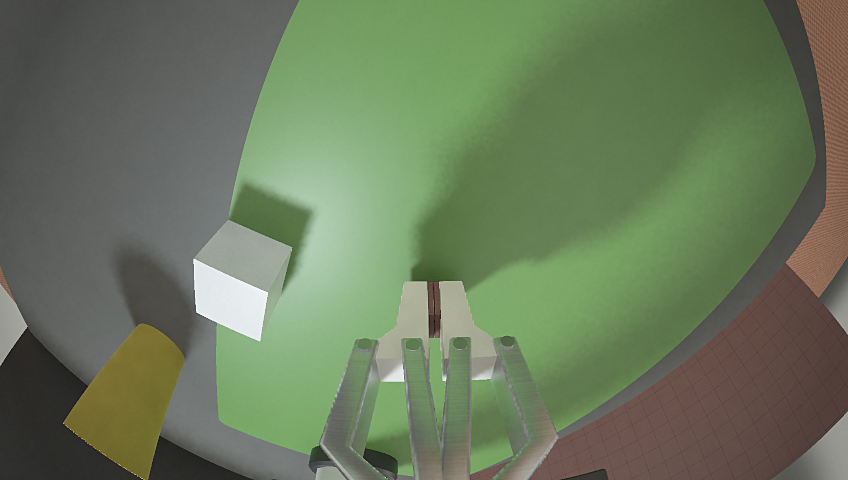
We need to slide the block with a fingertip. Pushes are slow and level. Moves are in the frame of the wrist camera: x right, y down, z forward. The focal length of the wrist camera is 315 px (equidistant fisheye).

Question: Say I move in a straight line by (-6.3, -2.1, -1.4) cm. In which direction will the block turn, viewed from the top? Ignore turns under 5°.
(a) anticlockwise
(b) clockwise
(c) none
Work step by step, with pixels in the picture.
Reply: The push goes from (432, 294) to (272, 243).
In the picture, it goes mostly left.
The center of mass is at (241, 280). Projected to the push's height, it's at (250, 267).
The push's line passes above the center of mass.
Pushing left, above the center of mass, turns it counterclockwise.
Answer: a

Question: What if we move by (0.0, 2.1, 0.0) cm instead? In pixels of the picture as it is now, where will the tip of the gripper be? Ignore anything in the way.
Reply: (432, 342)

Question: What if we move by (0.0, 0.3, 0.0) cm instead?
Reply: (432, 302)
